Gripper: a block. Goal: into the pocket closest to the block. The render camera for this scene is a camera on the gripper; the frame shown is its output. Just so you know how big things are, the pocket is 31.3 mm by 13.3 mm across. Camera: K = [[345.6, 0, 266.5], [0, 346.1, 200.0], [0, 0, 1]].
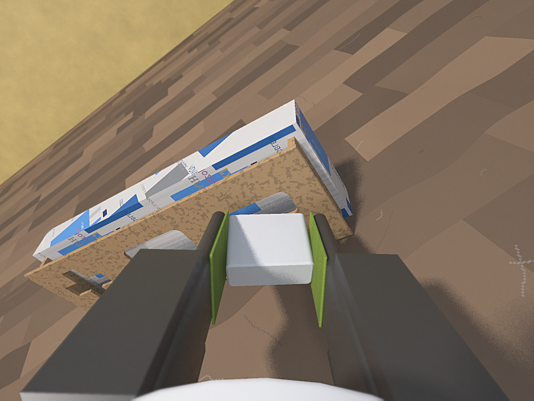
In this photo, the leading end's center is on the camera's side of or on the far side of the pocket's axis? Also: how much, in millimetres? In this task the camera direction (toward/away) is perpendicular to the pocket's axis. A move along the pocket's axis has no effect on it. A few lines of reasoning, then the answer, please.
Leading end at (266, 223), pocket at (258, 214)
Gap along the axis ≈ 7.6 mm
Pushed straight in, it lands at (266, 210)
Its miss has a component of 4.6 px towards the camera
Scale that way ≈ 1.72 px/mm
Offset = 4.6 / 1.72 = 2.7 mm
Answer: 2.7 mm to the camera's side
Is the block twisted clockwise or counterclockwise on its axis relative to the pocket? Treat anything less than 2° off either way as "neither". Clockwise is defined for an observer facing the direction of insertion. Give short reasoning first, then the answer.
Across its leading end, its midline runs from (231, 224) to (301, 222)
Matched to the pocket, that would run from (237, 238) to (297, 208)
So it's rolled about 32° clockwise
Answer: clockwise
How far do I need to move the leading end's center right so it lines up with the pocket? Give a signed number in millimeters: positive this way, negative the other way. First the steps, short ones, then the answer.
Leading end at (266, 223), pocket at (258, 214)
Gap along the axis ≈ 7.6 mm
Pushed straight in, it lands at (266, 210)
Its miss has a component of 7.8 px right
Scale that way ≈ 2.42 px/mm
Offset = 7.8 / 2.42 = 3.2 mm
Answer: -3.2
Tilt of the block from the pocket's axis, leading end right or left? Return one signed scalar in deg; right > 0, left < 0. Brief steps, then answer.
Leading end at (266, 223)
20 mm back along its center line: (269, 262)
If it were straight, that would be at (265, 265)
The difference has a component of 3.9 px right
At about 2.85 px/mm, that's 3.9 / 2.85 = 1.4 mm
Its back end leans asin(1.4 / 20) = 4° that way, so its leading end points left
Answer: -4
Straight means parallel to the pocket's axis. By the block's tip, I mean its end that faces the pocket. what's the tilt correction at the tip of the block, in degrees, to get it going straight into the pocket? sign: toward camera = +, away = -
+4°
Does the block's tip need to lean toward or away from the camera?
It needs to lean toward the camera.
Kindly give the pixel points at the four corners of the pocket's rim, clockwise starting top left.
(219, 218), (284, 189), (299, 211), (236, 236)
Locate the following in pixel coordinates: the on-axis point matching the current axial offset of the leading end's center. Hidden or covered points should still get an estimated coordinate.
(258, 228)
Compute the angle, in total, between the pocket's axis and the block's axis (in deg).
6
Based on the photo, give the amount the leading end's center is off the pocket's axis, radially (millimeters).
4.2
